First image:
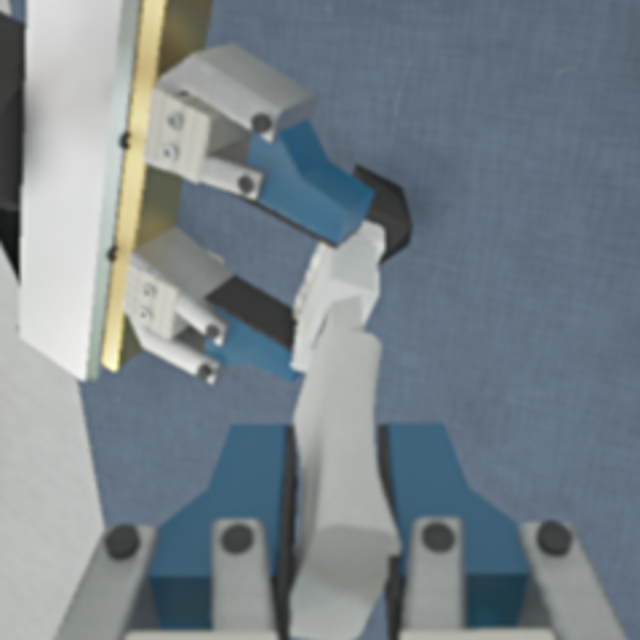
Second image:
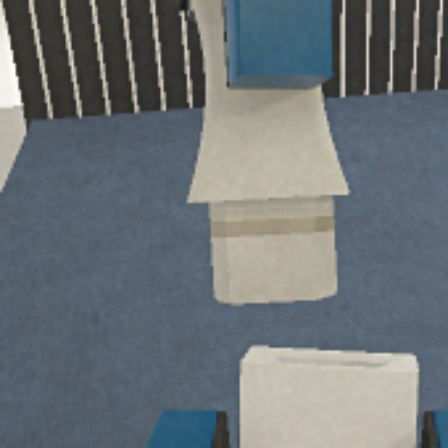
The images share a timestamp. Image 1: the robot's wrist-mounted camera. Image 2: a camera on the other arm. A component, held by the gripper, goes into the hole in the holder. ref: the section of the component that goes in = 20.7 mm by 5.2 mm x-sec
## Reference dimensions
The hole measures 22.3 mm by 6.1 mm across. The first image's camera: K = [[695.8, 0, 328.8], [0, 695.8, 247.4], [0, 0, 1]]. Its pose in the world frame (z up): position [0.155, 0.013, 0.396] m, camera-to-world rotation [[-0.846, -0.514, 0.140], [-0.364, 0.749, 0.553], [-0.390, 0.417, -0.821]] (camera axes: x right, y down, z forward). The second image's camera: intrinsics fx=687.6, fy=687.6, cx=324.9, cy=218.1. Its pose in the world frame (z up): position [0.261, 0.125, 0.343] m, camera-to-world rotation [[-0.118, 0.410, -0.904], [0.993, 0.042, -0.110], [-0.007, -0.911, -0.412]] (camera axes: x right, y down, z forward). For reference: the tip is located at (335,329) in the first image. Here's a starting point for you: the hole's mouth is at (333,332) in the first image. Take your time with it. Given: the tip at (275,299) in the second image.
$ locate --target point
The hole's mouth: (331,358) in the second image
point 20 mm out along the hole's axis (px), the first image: (328,398)
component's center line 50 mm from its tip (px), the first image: (337,540)
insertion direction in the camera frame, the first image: [0.06, -0.58, 0.82]
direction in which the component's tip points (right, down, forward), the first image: [0.00, -0.51, 0.86]
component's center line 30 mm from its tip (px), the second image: (265,117)
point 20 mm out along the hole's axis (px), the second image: (335,239)
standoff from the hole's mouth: 9.9 mm
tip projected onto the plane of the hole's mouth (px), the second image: (273,359)
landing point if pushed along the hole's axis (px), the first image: (337,299)

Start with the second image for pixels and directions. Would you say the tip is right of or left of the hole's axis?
left

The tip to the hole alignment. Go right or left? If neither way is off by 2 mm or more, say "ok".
right

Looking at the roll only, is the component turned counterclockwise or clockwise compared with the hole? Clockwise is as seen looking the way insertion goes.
counterclockwise

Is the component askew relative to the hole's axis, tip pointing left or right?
right

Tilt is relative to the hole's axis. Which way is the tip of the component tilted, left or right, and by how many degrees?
Right, 5 degrees

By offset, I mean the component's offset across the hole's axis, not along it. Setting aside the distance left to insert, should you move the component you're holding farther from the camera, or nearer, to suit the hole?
Farther

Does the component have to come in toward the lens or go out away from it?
out
